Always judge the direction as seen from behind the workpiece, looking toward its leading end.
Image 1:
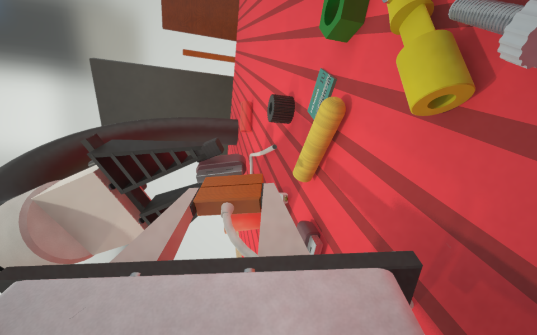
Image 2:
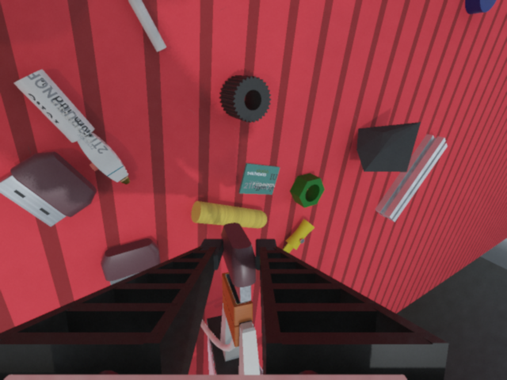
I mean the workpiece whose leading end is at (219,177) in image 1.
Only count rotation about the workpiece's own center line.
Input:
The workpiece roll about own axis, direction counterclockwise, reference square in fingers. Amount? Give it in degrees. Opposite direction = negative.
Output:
18
